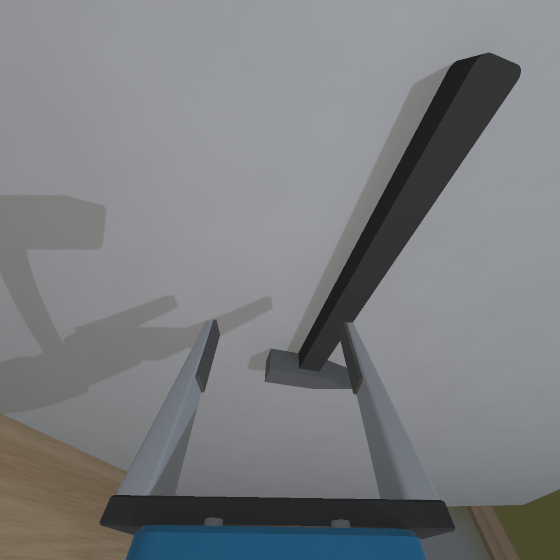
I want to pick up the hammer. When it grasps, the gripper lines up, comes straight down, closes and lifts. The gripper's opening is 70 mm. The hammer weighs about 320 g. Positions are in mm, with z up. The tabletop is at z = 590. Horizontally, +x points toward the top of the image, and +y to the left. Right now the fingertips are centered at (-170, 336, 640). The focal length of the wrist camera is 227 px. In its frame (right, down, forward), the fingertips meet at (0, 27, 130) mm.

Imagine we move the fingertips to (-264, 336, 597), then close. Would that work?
No

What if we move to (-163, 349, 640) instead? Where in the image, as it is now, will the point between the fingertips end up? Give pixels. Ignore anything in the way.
(255, 320)

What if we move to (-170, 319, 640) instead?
(308, 328)
